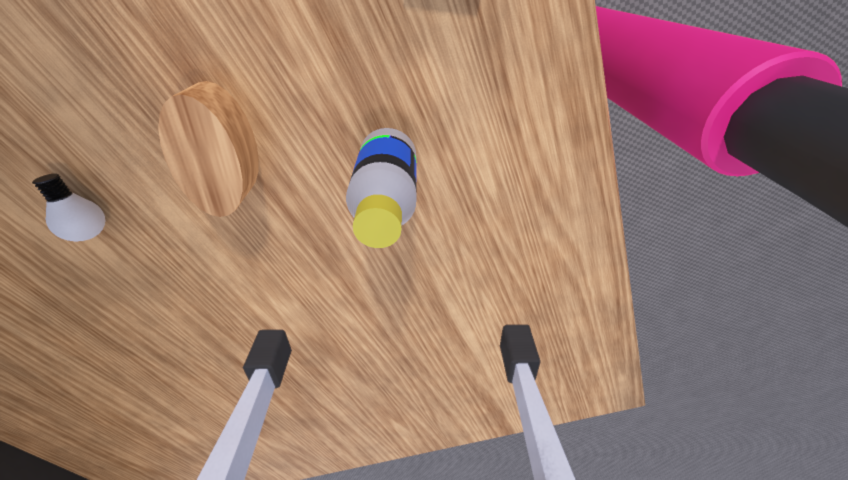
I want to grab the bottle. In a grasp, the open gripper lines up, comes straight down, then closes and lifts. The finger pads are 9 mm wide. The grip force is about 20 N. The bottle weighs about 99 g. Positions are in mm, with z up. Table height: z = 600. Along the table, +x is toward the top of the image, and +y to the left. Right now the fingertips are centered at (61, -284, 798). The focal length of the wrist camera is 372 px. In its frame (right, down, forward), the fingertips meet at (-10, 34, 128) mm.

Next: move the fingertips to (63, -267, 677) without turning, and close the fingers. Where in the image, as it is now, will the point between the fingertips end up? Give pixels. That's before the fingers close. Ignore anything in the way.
(377, 175)

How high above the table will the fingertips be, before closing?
77 mm

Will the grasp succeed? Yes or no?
No

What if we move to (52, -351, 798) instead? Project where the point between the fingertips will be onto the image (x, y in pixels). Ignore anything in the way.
(582, 351)

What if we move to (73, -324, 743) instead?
(489, 221)
